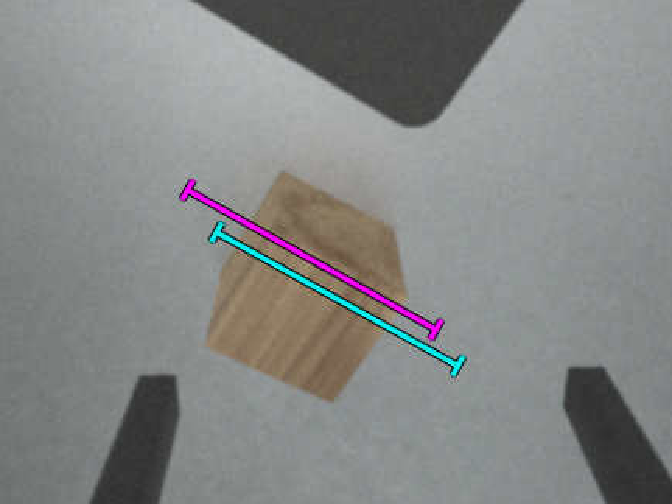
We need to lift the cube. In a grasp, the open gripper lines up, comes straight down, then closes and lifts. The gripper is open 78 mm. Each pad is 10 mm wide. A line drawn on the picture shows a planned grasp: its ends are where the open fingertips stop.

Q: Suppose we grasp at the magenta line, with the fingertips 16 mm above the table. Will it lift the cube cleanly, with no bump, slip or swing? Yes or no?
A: Yes
